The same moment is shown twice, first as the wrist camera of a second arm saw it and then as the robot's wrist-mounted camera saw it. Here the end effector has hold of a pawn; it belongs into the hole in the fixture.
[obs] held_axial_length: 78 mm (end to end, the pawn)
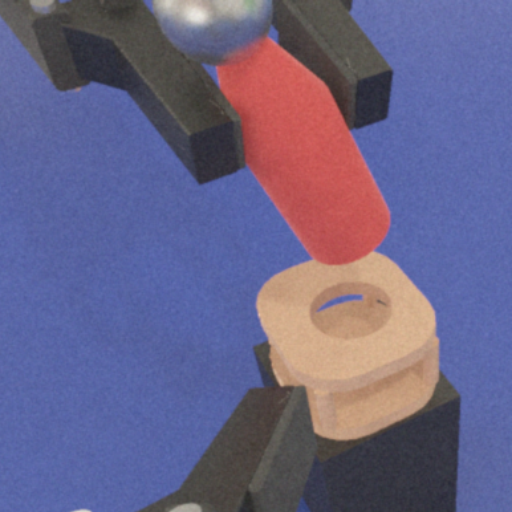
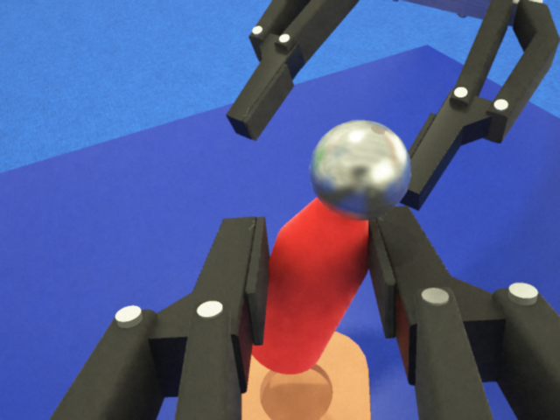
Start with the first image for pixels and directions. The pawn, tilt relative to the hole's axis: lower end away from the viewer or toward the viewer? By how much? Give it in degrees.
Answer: 9° away
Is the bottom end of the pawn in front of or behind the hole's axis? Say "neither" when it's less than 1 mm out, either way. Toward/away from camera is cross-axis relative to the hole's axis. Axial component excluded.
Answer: neither
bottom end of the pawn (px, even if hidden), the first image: [348, 230]
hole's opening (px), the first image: [351, 309]
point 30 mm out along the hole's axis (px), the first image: [341, 228]
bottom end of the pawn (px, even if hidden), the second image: [283, 338]
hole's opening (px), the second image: [296, 391]
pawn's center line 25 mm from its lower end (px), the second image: [306, 287]
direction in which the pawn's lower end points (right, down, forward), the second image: [-0.25, 0.72, 0.65]
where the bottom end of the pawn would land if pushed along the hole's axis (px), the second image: [291, 387]
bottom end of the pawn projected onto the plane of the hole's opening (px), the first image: [357, 309]
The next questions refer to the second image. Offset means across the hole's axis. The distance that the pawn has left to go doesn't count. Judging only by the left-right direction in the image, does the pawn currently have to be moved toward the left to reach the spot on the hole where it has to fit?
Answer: No
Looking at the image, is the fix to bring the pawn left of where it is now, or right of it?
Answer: The fix is to bring it right.
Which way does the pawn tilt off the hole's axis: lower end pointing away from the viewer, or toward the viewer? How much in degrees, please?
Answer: 3° away
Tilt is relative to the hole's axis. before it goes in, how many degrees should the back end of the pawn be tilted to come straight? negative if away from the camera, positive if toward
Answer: -3°
